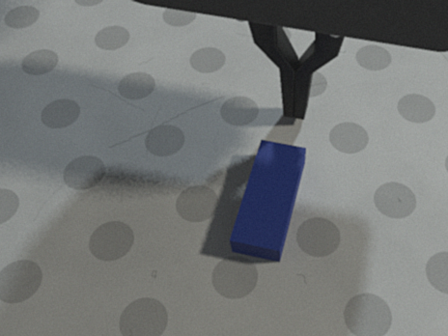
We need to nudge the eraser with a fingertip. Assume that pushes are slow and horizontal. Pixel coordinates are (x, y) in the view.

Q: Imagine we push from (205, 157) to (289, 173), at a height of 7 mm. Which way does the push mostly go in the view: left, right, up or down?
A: right

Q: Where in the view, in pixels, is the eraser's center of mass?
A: (270, 198)

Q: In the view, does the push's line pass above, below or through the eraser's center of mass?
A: Above it

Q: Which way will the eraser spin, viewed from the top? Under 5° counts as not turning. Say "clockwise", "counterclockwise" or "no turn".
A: clockwise
